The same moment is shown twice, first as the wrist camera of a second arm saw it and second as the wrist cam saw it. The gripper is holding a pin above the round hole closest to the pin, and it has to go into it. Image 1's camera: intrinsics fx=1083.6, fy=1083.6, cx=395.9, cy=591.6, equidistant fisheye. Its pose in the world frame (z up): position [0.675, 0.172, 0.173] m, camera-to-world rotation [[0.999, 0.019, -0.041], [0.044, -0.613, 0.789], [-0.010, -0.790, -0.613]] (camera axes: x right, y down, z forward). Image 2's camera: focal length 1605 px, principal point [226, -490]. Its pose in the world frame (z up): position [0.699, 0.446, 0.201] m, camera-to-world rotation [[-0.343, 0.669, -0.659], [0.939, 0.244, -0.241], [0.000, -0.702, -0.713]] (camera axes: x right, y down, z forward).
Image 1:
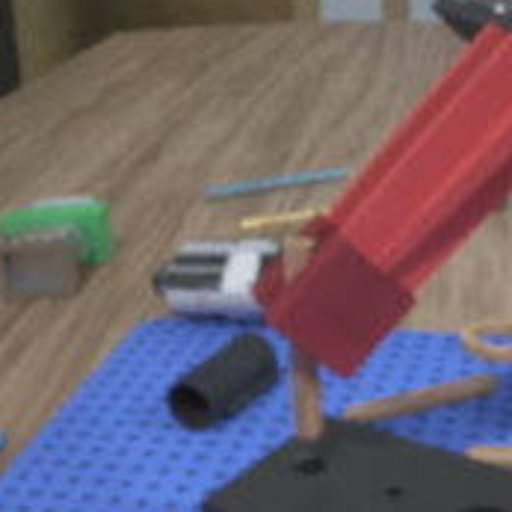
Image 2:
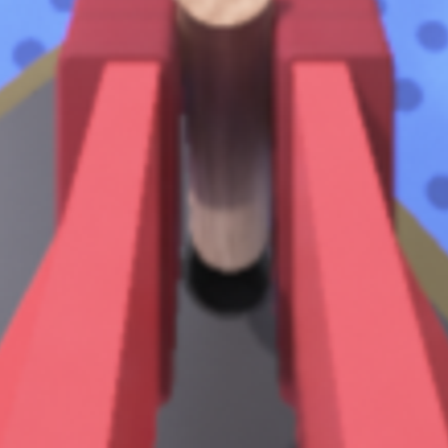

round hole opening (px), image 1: [310, 464]
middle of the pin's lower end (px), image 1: [308, 439]
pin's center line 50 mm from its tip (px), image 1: [299, 266]
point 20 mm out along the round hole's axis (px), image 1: [306, 399]
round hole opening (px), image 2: [230, 267]
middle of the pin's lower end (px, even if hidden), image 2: [230, 241]
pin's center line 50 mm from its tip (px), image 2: [224, 14]
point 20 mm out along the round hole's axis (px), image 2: [230, 194]
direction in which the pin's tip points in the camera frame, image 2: [0.01, 0.70, 0.71]
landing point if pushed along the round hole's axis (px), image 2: [230, 268]
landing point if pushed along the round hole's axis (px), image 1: [310, 464]
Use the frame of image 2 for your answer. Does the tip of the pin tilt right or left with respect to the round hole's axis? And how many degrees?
right, 1°
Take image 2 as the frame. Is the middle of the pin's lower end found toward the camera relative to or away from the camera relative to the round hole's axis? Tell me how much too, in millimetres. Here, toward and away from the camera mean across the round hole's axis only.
toward, 0.1 mm
